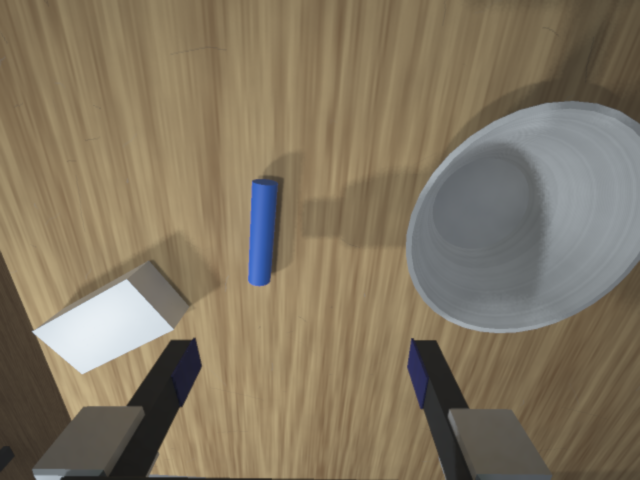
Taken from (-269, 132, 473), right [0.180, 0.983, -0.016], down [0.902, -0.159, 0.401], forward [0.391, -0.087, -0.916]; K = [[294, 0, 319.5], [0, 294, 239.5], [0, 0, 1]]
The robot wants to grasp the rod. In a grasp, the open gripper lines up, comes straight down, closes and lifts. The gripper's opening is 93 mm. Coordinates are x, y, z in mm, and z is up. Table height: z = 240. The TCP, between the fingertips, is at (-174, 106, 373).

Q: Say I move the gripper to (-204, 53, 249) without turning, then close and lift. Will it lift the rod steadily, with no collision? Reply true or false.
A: true

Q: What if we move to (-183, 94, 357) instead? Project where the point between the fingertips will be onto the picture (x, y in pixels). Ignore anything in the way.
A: (277, 315)

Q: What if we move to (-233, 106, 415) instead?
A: (240, 298)

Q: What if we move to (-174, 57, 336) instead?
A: (224, 313)

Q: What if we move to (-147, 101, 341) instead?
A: (308, 346)
